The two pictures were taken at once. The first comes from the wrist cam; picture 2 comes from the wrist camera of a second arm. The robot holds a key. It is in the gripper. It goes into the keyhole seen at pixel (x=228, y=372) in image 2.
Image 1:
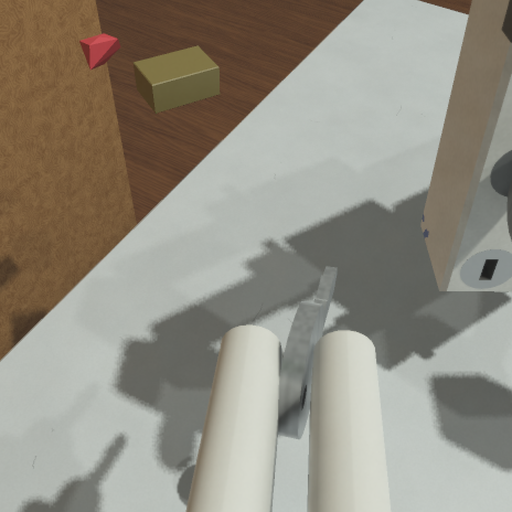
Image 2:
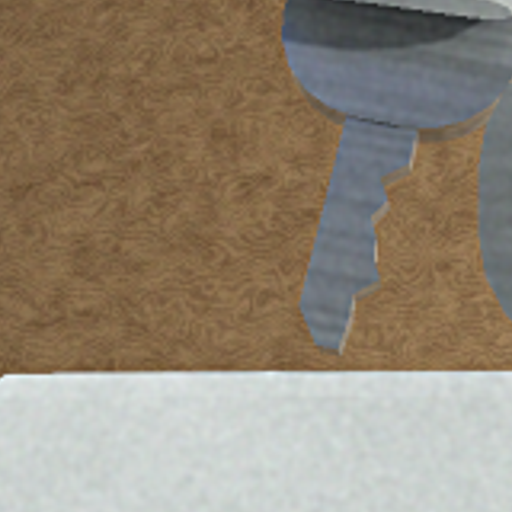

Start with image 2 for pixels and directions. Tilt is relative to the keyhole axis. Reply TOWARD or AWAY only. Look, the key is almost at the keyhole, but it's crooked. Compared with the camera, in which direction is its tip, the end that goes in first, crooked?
TOWARD
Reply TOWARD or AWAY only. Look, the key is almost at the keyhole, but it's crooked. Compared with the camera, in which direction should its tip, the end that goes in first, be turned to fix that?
AWAY
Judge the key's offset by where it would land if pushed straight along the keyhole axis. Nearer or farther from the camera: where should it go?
nearer
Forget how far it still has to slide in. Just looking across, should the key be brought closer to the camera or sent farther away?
closer
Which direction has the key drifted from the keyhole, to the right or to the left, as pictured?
It has drifted to the right.
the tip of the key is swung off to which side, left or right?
left
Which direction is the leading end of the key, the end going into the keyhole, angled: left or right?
left
